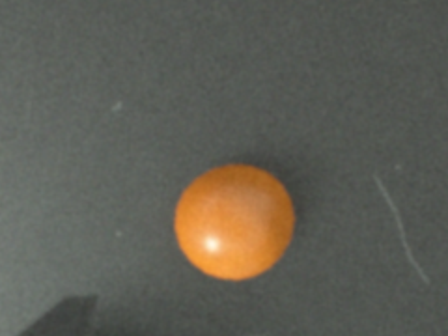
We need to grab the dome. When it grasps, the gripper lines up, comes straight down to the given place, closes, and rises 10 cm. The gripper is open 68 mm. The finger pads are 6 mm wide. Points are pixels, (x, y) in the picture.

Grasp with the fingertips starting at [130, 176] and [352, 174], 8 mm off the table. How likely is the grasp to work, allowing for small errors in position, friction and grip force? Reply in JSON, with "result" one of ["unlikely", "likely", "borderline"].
{"result": "unlikely"}
